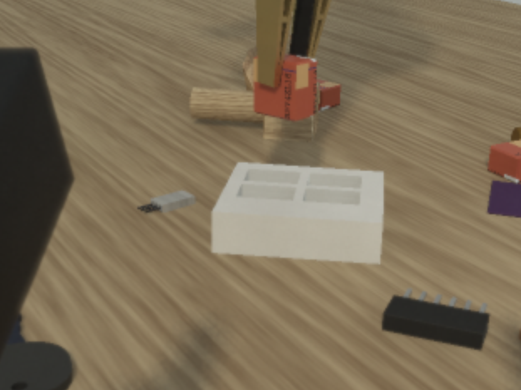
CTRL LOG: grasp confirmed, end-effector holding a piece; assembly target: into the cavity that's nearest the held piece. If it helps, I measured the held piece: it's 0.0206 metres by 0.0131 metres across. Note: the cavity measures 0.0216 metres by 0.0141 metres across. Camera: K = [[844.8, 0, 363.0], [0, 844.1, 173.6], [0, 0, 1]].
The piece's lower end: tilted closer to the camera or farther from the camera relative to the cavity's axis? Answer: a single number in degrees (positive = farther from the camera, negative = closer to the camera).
-1.6

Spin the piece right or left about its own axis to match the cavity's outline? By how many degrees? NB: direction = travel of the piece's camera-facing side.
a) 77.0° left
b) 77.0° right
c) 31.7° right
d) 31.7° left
c
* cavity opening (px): [272, 176]
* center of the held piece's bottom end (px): [284, 114]
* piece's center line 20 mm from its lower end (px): [285, 64]
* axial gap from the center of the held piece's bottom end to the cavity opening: 26.1 mm
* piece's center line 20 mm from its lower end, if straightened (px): [286, 65]
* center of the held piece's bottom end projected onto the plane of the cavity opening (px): [282, 176]
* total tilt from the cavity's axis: 1.8°
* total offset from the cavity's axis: 4.1 mm
